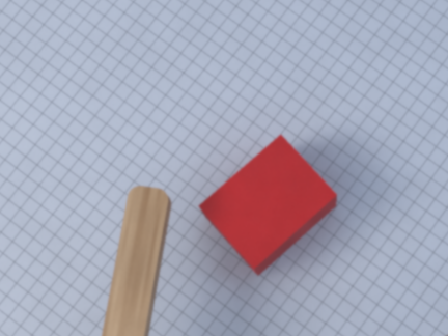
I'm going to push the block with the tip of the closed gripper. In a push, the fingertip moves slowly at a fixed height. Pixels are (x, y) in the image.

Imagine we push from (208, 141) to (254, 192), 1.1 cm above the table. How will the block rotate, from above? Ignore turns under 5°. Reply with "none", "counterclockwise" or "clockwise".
none
